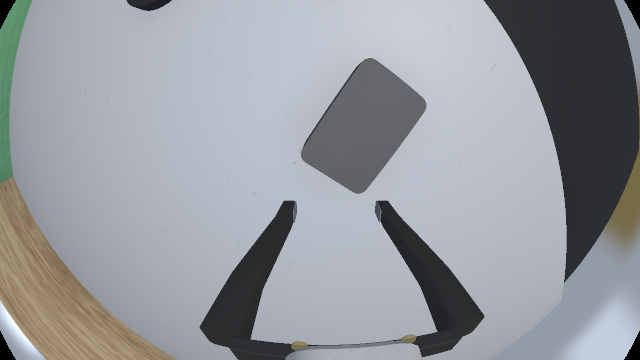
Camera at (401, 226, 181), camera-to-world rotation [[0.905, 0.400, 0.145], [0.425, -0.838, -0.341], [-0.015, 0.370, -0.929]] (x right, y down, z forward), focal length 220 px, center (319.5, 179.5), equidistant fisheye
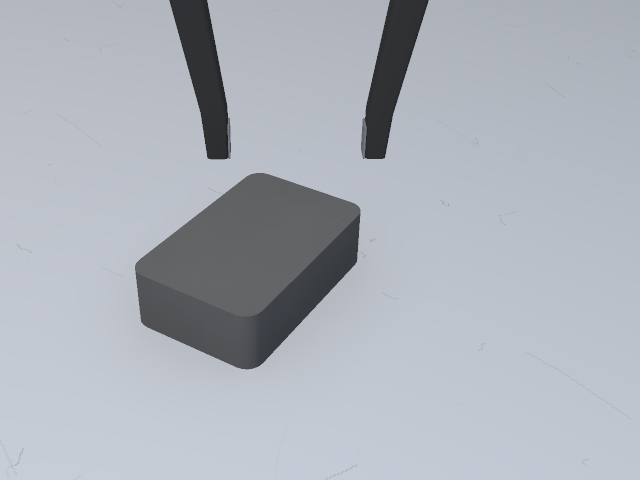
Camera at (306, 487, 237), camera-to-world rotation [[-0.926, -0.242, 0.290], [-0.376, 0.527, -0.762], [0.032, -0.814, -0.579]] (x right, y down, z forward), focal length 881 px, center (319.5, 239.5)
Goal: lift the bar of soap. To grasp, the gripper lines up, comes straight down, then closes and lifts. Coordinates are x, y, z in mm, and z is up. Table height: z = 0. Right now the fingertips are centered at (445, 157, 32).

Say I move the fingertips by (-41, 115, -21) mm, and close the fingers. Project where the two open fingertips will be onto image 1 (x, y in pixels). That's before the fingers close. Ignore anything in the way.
(312, 45) and (392, 49)

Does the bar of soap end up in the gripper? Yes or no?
No

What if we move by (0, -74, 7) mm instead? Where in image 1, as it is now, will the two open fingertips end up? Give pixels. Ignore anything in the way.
(266, 271) and (332, 273)

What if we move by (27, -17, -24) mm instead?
(319, 219) and (384, 218)

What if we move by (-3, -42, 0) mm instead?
(275, 242) and (346, 243)

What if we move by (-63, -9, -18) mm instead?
(229, 175) and (298, 174)
